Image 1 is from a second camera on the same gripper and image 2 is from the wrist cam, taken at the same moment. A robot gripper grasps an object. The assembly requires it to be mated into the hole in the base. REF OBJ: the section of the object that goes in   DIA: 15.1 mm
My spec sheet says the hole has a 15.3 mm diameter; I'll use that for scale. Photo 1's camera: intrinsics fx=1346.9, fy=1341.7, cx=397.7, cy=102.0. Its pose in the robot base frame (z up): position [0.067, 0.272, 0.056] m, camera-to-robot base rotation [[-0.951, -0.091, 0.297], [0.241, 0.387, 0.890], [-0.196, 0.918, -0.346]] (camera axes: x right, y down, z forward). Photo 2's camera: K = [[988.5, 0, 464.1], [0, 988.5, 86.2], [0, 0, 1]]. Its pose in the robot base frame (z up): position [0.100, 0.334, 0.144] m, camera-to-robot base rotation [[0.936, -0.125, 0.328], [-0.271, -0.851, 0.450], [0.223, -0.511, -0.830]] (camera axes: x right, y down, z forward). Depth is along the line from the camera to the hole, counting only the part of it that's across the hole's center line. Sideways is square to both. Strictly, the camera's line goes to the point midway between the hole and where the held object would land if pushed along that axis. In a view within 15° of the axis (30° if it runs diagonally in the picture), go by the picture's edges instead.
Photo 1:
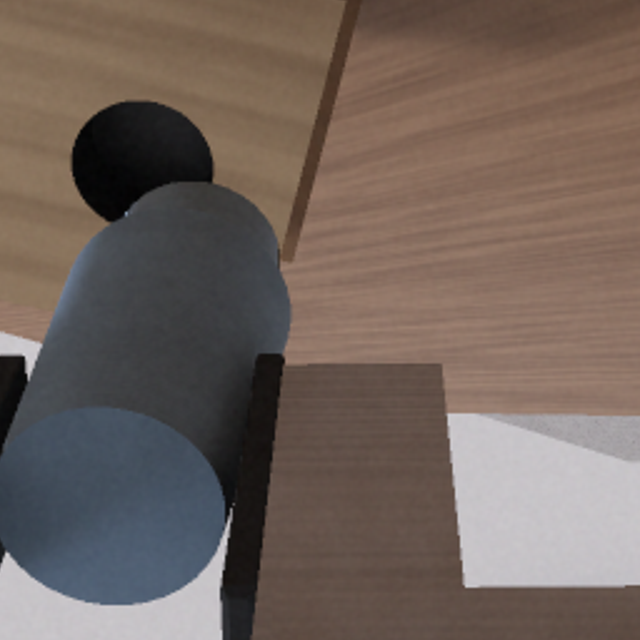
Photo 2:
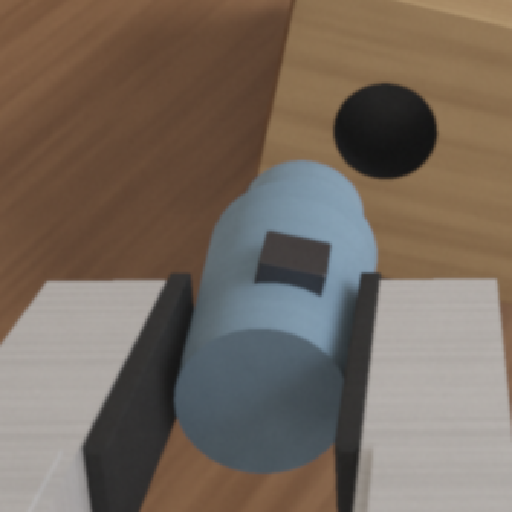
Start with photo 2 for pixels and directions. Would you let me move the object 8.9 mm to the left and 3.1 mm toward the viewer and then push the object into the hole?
No. That move goes the wrong way. Move the object 8.9 mm to the right and 3.1 mm toward the viewer. Then slide it straight in.
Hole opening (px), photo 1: (142, 167)
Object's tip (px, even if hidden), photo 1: (198, 254)
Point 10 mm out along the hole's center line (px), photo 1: (125, 204)
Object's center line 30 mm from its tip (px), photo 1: (130, 443)
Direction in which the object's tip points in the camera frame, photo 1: [0.02, -0.33, 0.94]
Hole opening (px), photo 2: (385, 132)
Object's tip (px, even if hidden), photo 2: (302, 214)
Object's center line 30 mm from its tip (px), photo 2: (272, 354)
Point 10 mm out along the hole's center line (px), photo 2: (382, 158)
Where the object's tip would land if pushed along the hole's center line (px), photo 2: (322, 140)
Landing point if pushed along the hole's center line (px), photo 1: (228, 156)
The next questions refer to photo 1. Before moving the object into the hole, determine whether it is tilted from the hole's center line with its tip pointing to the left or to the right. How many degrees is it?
Right, 1°
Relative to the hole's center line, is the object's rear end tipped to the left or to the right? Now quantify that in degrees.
Left, 1°
